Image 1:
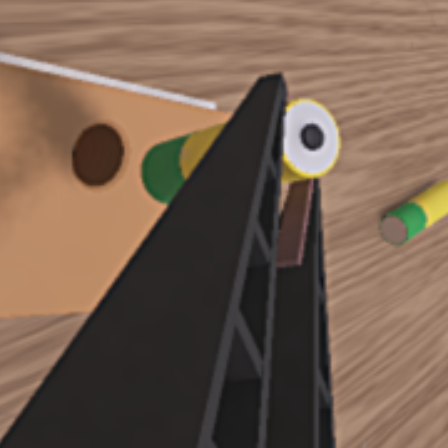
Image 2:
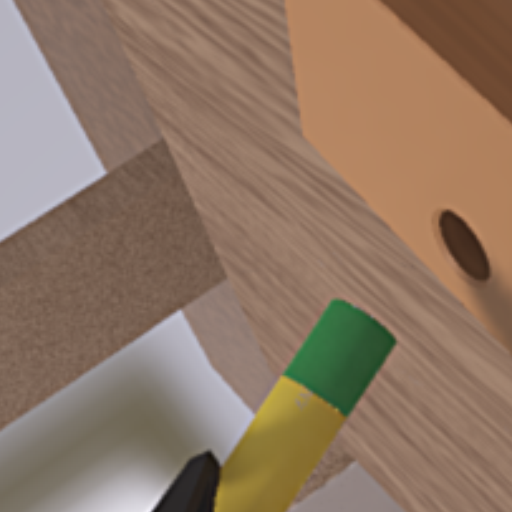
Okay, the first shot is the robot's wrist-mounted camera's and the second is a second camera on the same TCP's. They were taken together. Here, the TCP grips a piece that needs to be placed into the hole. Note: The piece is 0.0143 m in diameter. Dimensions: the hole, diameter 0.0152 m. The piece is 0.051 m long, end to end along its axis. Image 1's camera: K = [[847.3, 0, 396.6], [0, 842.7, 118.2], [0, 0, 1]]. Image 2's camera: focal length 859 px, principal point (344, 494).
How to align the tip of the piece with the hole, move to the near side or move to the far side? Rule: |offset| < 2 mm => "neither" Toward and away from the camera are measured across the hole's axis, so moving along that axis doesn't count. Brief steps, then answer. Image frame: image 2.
Image 2: tip at (365, 320), hole at (460, 249)
Image 1: tip at (169, 173), hole at (101, 155)
Let g be the gap along the axis, d the offset away from image 2's camera, and s the offset downward in image 2
s ≈ 0.6 mm
In image 2 it looks 20.9 mm out along the axis: 0.91 g + 0.41 d = 20.9
In image 1 it looks 1.1 mm across the axis (down is positive): -0.92 d - 0.4 s = 1.1
Solving: g = 23.6 mm, d = -1.5 mm
=> neither
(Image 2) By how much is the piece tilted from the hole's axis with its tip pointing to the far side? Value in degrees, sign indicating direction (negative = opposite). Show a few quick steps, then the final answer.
If it were straight, the piece would be seen about 73° from end-on
It's seen about 79° from end-on
Its back end leans 79 - 73 = 6° to the far side, so its tip points to the near side
=> -6
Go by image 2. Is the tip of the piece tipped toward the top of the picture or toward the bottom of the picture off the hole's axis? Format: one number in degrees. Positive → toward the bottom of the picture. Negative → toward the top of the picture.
-21
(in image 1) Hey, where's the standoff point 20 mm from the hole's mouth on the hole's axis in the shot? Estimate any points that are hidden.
(162, 167)
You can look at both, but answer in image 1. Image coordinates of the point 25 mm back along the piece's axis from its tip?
(232, 157)
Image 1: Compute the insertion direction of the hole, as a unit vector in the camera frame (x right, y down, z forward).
[-0.86, -0.10, 0.50]
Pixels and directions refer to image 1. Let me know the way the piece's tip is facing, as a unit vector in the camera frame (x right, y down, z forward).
[-0.69, 0.17, 0.70]
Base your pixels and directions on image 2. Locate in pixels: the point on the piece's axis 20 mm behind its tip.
(305, 411)
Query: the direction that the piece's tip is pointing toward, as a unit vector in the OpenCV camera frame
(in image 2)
[0.55, -0.84, 0.01]
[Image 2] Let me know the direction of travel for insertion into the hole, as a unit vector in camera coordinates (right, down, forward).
[0.79, -0.59, 0.16]
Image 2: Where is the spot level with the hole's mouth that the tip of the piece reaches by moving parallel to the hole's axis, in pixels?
(465, 249)
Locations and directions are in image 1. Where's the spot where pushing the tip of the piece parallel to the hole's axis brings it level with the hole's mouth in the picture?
(97, 159)
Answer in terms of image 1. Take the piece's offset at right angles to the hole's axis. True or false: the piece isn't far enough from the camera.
True
